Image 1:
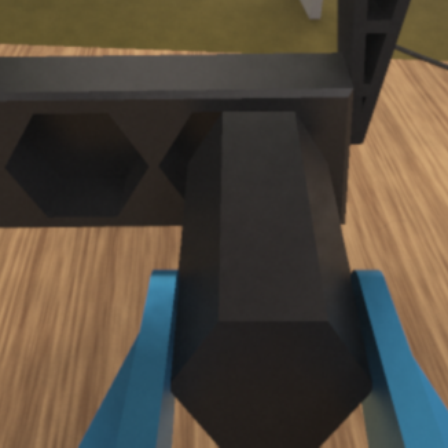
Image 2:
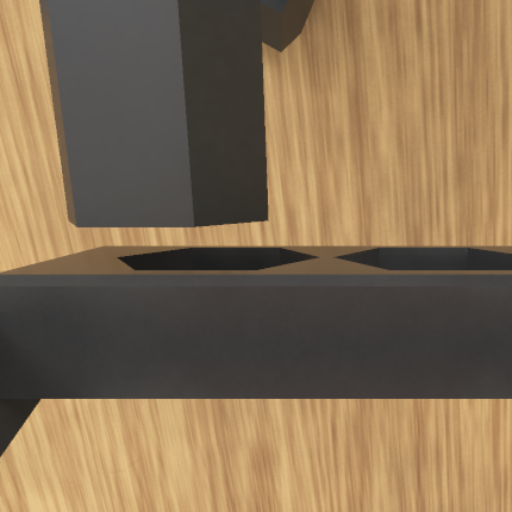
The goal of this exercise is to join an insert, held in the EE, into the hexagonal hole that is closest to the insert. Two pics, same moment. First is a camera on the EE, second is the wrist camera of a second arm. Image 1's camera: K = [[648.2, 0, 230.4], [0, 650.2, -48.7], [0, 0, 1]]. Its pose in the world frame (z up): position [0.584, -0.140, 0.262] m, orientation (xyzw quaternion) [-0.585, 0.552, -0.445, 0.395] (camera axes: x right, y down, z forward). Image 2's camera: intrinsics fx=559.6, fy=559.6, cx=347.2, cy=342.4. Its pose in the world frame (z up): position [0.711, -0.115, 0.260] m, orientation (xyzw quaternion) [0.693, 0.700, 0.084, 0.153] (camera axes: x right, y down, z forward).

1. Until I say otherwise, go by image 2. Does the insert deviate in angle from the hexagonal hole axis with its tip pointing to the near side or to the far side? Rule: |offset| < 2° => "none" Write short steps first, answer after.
If it were straight, the insert would be seen about 87° from end-on
It's seen about 87° from end-on
Its rear end leans 87 - 87 = 0°
So: none
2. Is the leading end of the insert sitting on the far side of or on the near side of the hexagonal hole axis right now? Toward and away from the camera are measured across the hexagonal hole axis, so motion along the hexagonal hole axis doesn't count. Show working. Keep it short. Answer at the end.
Image 2: tip at [168, 220], hexagonal hole at [218, 257]
Image 1: tip at [257, 163], hexagonal hole at [230, 165]
Let g be the gap along the axis, d the offset away from image 2's camera, and s the offset to the right in image 2
s ≈ -8.2 mm
In image 2 it looks 6.5 mm out along the axis: 0.99 g + 0.12 d = 6.5
In image 1 it looks -0.5 mm out along the axis: 0.63 g + 0.75 d + 0.21 s = -0.5
Solving: g = 7.1 mm, d = -4.3 mm
So: Near side
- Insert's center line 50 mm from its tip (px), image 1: [268, 349]
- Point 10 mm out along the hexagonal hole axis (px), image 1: [230, 191]
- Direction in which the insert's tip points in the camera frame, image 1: [0.00, -0.35, 0.94]
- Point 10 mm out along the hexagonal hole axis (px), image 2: [215, 202]
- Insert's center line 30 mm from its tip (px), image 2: [151, 26]
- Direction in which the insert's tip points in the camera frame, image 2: [0.00, 0.96, 0.27]
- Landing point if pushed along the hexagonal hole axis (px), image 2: [171, 261]
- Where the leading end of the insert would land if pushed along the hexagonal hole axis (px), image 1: [256, 145]
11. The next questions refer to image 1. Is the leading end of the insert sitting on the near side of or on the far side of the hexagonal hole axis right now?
Near side
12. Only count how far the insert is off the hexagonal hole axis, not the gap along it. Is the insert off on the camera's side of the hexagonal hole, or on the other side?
the camera's side
